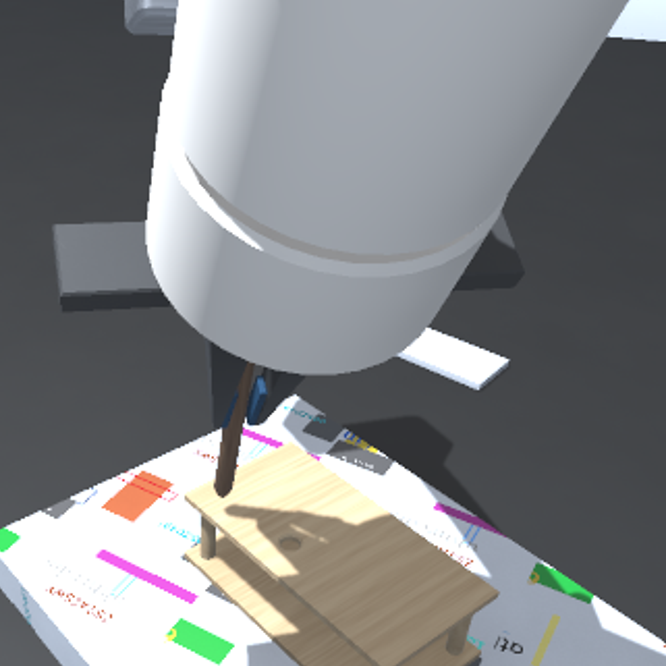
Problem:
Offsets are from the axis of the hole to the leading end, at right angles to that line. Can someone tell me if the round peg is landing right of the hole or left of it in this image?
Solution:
It's landing left of it.
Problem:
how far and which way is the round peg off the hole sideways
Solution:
21 mm left
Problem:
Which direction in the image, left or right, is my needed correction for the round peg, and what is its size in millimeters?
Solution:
Right, 21 mm
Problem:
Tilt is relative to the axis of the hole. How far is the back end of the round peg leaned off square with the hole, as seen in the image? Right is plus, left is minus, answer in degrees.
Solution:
5.6°
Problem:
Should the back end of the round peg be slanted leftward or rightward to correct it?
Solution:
It should be slanted leftward.
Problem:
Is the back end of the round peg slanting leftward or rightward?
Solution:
It slants rightward.
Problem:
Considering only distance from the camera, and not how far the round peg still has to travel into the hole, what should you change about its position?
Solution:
Move it closer to the camera
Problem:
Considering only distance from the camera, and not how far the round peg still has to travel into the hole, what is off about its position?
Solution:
It is too far from the camera
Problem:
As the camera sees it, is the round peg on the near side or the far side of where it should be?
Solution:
the far side
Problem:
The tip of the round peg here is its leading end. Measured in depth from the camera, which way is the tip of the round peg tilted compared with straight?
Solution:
Away from the camera
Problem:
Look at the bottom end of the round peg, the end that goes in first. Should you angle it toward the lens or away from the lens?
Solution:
toward
